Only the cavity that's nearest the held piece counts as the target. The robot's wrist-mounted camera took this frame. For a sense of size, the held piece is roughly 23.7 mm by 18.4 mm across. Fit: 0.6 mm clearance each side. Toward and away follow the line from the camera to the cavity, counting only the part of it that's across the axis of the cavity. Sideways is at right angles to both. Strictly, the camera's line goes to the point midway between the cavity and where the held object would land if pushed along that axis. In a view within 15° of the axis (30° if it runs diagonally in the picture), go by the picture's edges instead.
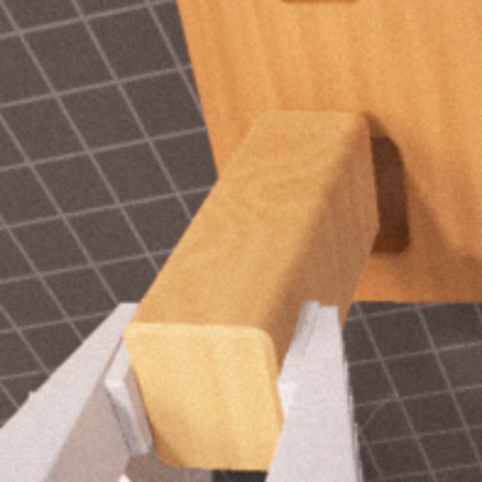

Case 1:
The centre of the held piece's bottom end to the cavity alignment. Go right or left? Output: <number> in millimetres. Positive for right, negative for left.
5.9
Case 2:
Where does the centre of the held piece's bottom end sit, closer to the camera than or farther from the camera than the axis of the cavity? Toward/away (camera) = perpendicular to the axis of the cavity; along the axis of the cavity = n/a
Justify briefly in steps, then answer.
Tip at [321, 172], cavity at [349, 199]
Gap along the axis ≈ 4.6 mm
Pushed straight in, it lands at [326, 158]
Its miss has a component of 31.3 px closer to the camera
Scale that way ≈ 4.68 px/mm
Offset = 31.3 / 4.68 = 6.7 mm
=> Closer
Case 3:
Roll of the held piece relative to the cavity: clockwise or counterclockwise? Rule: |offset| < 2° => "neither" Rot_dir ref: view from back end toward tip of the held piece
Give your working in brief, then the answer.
Across its tip, its midline runs from [273, 171] to [369, 174]
Matched to the cavity, that would run from [273, 171] to [369, 174]
So it's rolled about 0°
=> neither
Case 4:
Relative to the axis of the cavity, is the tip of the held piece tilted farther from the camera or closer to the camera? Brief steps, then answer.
If it were straight, the held piece would be seen about 34° from end-on
It's seen about 32° from end-on
Its back end leans 34 - 32 = 2° closer to the camera, so its tip points farther from the camera
=> Farther
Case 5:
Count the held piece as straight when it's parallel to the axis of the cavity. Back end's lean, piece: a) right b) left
b
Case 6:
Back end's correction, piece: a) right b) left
a
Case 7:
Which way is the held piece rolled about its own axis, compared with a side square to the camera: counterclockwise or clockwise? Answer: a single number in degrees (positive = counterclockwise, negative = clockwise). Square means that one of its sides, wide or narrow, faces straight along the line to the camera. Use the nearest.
29
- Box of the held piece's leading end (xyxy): [263, 112, 375, 229]
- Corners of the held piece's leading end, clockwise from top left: [263, 112], [363, 115], [375, 229], [282, 226]
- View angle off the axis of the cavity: 35°
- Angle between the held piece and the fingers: 5°
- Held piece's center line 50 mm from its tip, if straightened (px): [254, 368]
